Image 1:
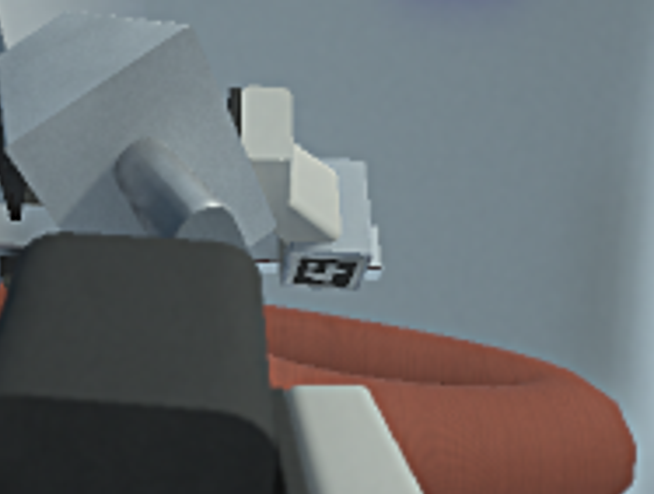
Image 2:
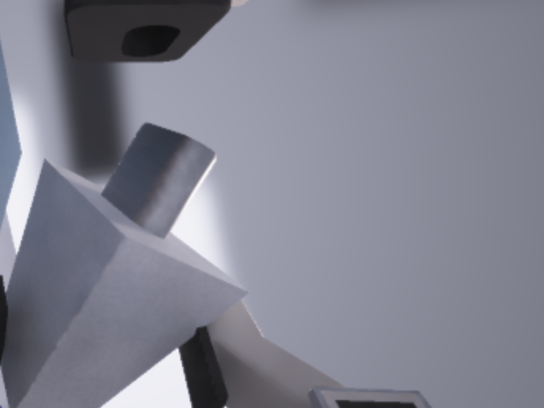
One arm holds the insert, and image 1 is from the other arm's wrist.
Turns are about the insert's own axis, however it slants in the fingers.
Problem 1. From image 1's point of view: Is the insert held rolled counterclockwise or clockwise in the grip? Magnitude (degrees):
Counterclockwise, 25.6°
